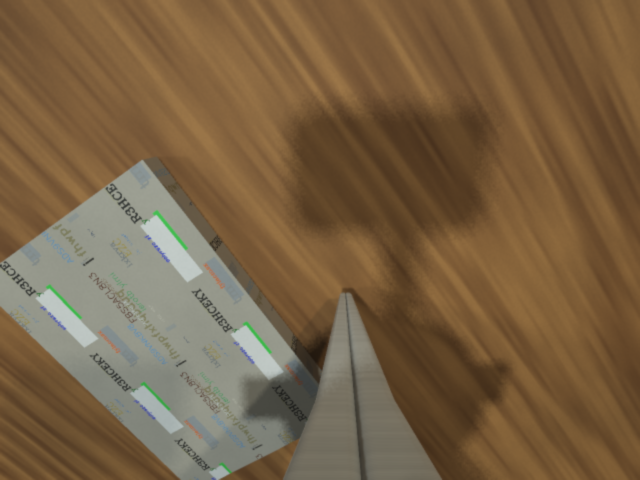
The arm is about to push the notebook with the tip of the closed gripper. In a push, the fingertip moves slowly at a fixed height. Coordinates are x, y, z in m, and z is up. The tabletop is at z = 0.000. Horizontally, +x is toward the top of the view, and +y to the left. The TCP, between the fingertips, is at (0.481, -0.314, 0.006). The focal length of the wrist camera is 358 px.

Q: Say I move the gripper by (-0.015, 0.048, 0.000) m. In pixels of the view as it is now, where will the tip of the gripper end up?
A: (232, 329)

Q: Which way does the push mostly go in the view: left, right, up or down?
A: left

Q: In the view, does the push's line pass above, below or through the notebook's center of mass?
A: Through it

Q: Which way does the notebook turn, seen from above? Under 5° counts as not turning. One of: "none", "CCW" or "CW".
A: none

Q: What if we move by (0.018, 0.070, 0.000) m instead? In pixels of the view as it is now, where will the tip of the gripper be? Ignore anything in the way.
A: (169, 255)
